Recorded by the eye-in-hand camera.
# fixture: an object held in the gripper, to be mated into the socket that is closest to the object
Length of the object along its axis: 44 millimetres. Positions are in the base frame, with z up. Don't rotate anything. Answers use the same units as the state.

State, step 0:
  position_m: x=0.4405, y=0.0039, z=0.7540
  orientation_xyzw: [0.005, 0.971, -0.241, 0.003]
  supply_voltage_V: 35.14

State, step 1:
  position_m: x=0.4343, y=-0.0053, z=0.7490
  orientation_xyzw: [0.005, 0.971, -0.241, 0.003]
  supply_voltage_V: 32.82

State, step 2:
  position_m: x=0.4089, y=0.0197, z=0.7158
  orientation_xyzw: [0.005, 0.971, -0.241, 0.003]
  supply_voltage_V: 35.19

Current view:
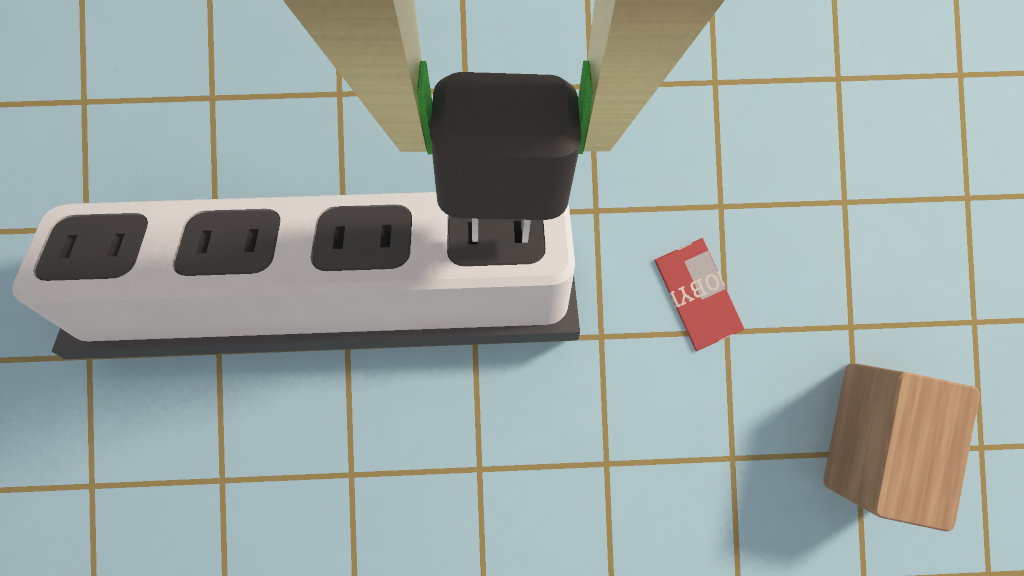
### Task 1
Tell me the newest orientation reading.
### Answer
[0.005, 0.971, -0.241, 0.003]
